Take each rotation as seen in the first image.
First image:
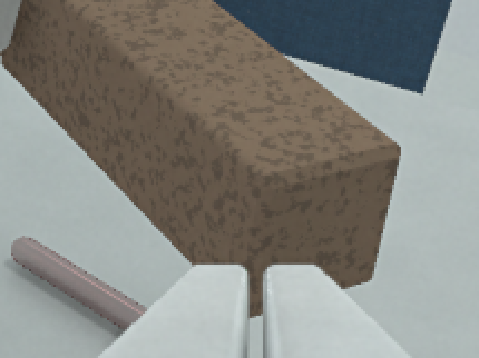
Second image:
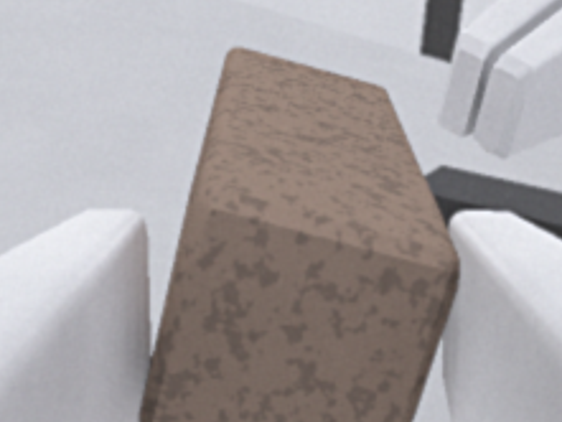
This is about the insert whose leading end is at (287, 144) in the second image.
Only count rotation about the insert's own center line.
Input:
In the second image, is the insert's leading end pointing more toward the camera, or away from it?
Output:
away
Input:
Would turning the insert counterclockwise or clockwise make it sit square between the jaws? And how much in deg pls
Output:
15° clockwise
